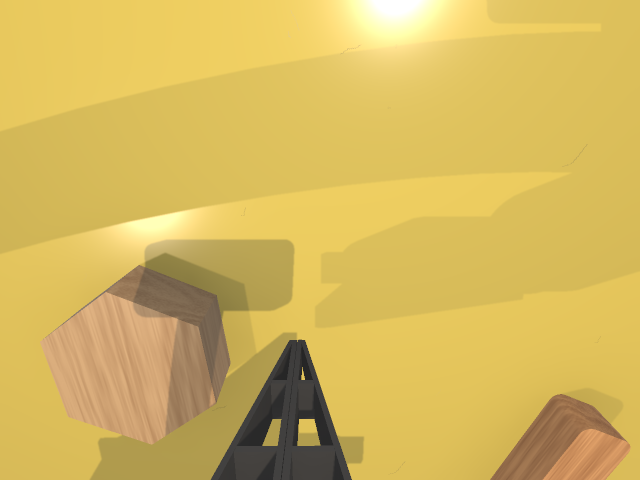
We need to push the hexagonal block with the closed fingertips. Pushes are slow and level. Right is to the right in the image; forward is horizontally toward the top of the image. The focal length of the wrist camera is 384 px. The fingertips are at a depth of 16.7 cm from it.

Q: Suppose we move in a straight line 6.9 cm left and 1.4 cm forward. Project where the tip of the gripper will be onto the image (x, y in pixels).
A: [134, 322]

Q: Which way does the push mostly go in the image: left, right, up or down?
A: left

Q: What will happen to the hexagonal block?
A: It slides, and turns counterclockwise by about 25° (seen from above).
